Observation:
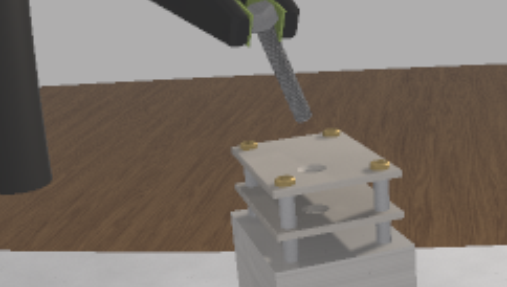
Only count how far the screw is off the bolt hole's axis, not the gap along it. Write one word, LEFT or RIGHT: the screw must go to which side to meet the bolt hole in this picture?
RIGHT
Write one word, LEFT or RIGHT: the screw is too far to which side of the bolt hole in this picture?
LEFT
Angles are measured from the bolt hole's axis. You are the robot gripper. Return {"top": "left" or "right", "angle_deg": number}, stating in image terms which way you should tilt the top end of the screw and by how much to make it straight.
{"top": "right", "angle_deg": 16.1}
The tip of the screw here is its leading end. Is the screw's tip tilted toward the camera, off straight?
No.
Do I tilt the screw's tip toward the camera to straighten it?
Yes.
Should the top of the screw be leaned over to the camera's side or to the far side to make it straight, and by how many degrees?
To the far side, 20.3 degrees.
